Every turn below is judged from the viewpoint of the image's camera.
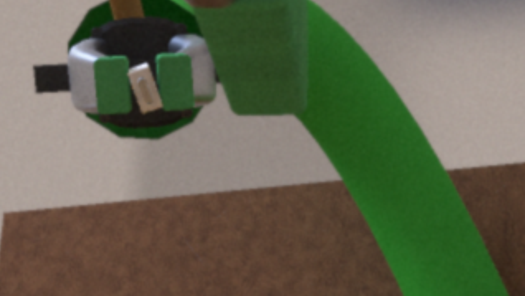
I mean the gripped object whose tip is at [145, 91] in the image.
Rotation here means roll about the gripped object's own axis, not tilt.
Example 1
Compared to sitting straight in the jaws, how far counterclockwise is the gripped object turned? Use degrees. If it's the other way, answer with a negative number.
16
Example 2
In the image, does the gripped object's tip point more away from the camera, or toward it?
Toward
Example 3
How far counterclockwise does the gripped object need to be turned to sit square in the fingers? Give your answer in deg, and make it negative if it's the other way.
-16
